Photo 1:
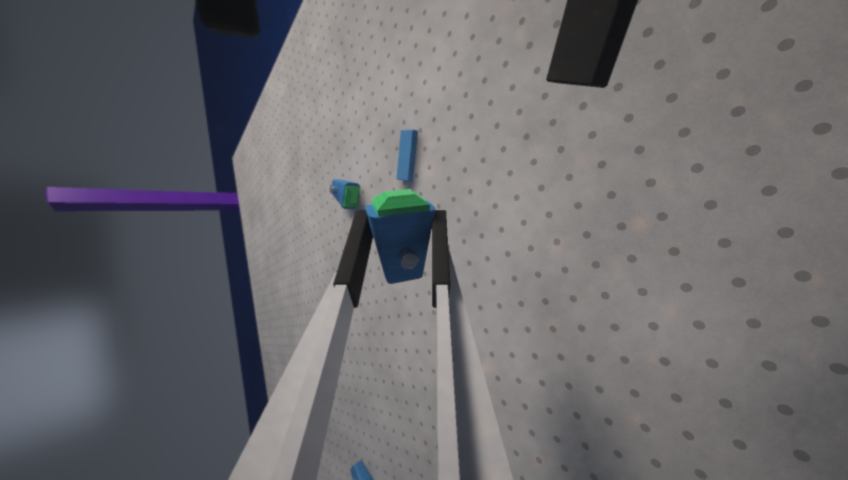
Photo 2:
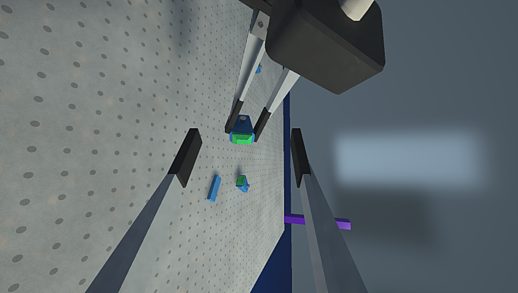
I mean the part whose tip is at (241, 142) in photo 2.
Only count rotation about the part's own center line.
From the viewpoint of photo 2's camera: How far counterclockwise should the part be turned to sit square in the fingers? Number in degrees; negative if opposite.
-20
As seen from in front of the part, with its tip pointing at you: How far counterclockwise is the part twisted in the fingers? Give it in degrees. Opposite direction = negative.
20
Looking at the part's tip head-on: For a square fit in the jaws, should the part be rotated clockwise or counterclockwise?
Clockwise
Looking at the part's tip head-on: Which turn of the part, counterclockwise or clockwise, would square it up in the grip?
Clockwise
